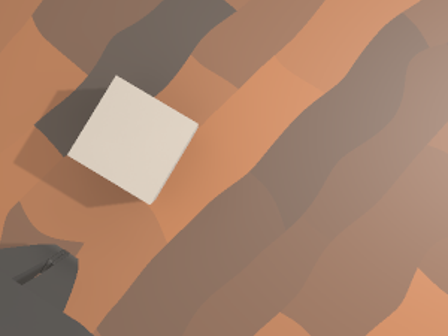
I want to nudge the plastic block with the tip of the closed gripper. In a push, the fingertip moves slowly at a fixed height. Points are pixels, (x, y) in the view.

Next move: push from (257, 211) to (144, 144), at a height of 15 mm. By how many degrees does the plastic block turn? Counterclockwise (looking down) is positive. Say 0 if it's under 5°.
0
